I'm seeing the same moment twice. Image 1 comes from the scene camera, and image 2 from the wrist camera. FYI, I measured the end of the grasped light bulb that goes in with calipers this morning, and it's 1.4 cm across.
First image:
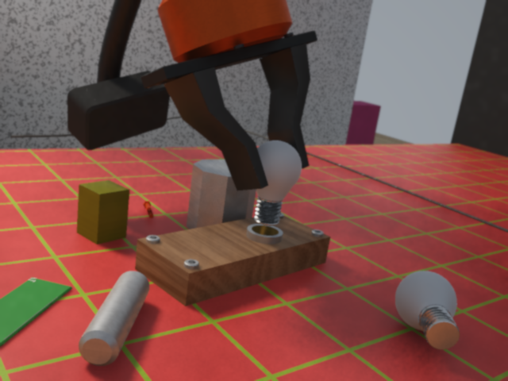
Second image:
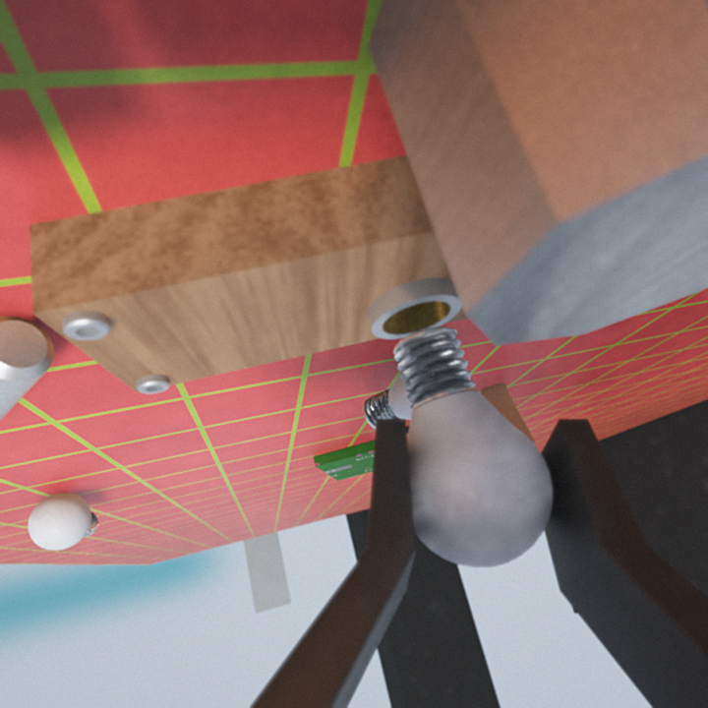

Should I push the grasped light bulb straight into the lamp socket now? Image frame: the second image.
Yes. It's lined up and straight, so slide it straight in.
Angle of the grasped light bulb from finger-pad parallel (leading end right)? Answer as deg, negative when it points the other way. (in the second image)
-15
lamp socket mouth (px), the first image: (265, 230)
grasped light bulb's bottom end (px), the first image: (266, 221)
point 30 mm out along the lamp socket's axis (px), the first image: (273, 177)
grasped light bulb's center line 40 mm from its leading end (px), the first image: (278, 149)
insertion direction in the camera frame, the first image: [-0.14, 0.95, 0.28]
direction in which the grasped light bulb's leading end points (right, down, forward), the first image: [-0.15, 0.95, 0.27]
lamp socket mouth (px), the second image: (416, 318)
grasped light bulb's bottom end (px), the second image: (424, 340)
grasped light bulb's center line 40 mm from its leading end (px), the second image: (491, 539)
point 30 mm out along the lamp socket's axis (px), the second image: (461, 457)
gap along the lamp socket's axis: 5.2 mm
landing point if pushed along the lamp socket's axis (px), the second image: (416, 318)
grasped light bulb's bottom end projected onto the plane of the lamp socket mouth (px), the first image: (265, 230)
